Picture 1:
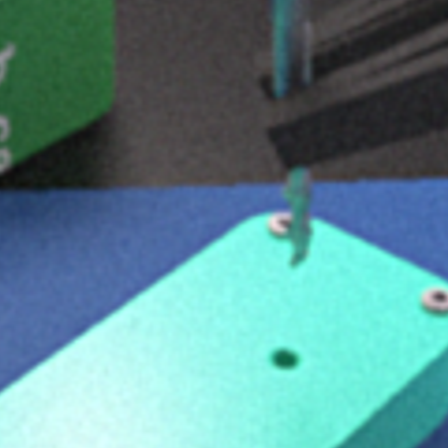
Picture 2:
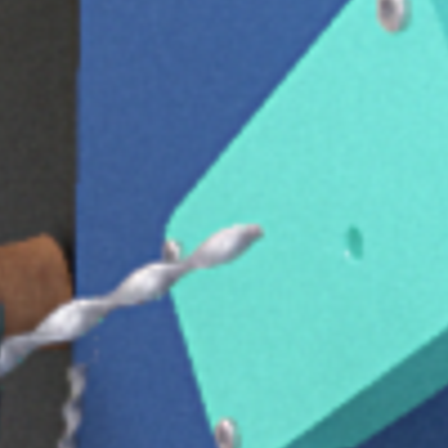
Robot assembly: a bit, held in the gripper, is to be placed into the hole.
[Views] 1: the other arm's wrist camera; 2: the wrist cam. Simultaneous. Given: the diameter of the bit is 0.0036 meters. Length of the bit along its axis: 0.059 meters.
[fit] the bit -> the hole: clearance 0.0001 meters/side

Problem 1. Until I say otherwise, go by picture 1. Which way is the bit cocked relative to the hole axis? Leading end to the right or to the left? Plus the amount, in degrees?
4 deg right

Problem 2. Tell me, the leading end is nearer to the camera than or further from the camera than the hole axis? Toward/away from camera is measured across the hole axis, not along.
further

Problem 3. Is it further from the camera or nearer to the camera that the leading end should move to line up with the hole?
nearer

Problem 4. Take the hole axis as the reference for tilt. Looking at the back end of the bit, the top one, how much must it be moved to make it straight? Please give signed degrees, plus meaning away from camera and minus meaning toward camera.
+26°
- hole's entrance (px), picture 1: (284, 358)
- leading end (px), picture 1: (299, 258)
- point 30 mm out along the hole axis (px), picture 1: (307, 156)
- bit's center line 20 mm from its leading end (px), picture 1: (295, 171)
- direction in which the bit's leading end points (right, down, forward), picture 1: [0.07, 0.32, 0.95]
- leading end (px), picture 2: (260, 230)
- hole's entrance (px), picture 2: (353, 244)
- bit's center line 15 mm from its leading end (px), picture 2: (133, 291)
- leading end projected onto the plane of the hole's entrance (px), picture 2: (362, 215)
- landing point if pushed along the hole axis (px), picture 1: (289, 338)
